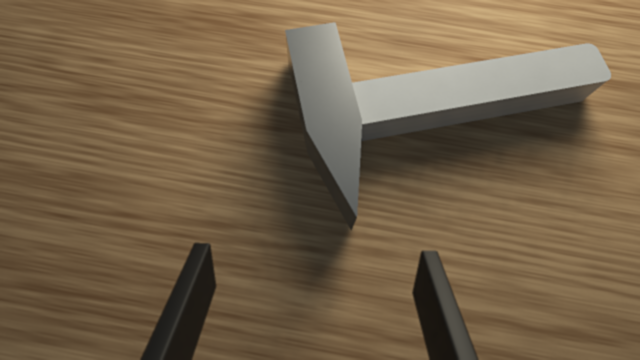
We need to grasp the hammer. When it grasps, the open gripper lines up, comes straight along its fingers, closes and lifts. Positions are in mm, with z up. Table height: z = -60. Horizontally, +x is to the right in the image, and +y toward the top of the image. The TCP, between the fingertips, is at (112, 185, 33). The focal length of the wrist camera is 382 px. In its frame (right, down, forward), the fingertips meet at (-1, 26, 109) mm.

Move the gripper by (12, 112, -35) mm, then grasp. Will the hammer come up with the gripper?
No

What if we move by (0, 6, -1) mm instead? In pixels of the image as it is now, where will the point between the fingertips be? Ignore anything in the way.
(315, 248)

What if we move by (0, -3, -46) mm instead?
(314, 291)

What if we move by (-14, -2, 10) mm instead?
(260, 270)
